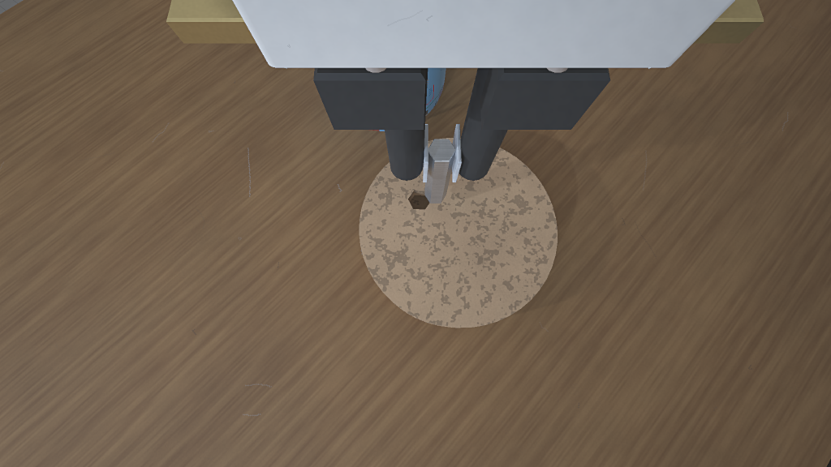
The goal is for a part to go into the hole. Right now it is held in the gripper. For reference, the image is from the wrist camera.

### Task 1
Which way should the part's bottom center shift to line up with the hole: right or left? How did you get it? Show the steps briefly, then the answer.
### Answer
Bottom at (435, 194), hole at (419, 199)
Gap along the axis ≈ 6.3 mm
Pushed straight in, it lands at (434, 199)
Its miss has a component of 15.0 px right
Scale that way ≈ 1.97 px/mm
Offset = 15.0 / 1.97 = 7.6 mm
So: Left
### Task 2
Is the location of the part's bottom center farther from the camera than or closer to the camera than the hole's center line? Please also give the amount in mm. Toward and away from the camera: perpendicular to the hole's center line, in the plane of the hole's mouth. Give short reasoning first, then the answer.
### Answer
Bottom at (435, 194), hole at (419, 199)
Gap along the axis ≈ 6.3 mm
Pushed straight in, it lands at (434, 199)
Its miss has a component of 1.6 px farther from the camera
Scale that way ≈ 1.84 px/mm
Offset = 1.6 / 1.84 = 0.9 mm
So: Farther, 0.9 mm
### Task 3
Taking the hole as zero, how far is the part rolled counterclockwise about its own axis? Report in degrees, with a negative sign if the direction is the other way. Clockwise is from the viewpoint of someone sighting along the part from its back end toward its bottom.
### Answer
3
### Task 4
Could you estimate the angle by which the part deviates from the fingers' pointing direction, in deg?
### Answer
0°
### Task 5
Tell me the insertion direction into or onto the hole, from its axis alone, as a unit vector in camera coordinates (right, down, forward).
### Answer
[0.00, 0.27, 0.96]
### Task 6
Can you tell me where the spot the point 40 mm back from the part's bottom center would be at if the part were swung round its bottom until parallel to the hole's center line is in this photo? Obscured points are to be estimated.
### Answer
(441, 154)
